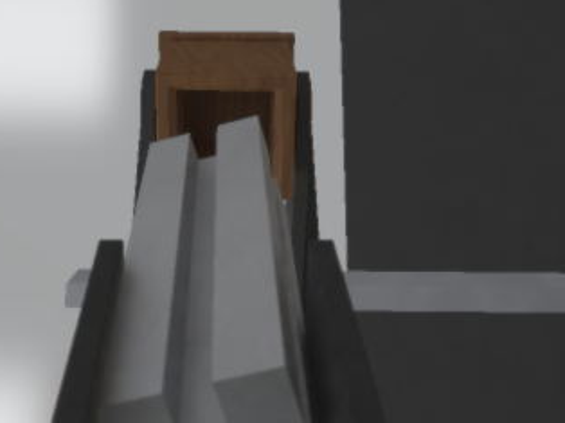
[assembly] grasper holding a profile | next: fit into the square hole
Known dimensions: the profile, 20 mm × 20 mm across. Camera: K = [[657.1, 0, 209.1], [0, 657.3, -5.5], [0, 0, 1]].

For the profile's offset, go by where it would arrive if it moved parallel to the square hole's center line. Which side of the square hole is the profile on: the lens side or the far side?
the lens side
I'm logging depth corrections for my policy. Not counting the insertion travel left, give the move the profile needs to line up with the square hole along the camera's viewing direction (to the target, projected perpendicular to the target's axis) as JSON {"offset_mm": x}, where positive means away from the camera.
{"offset_mm": 2.7}
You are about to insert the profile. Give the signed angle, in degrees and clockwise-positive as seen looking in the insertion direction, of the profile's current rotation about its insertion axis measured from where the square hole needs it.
-17°
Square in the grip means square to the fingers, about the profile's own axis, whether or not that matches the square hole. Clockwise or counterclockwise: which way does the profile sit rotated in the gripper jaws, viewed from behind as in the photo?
Counterclockwise
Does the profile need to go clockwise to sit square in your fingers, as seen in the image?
Yes
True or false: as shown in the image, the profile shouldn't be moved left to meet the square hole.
True
